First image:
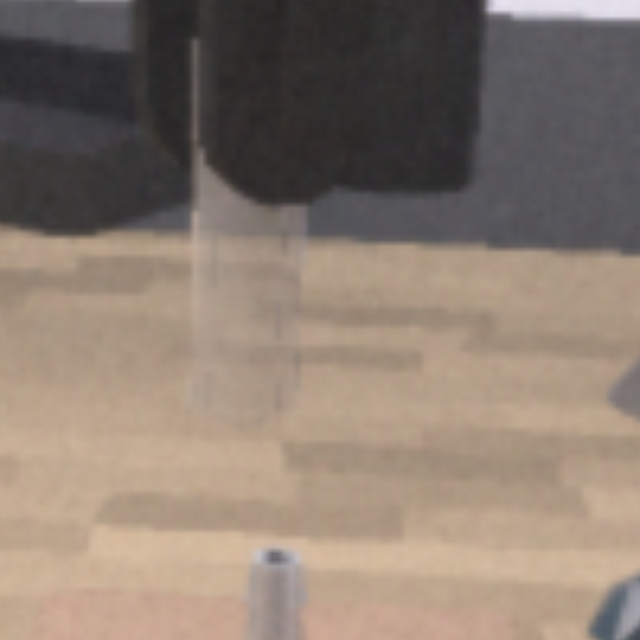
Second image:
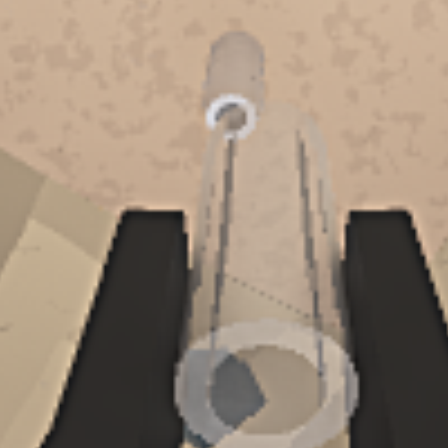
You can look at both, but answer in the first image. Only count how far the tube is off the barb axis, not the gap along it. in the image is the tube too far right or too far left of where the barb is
too far left

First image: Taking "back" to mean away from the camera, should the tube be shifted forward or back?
forward

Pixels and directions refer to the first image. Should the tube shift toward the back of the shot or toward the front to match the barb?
Toward the front
